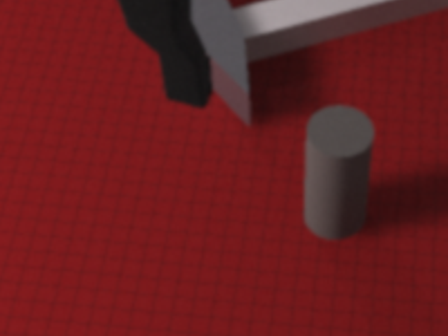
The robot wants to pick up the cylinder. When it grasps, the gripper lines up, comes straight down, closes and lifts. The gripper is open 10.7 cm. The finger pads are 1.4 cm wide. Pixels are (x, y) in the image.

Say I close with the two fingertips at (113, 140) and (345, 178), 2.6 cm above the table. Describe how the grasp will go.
A finger hits the cylinder on the way in.
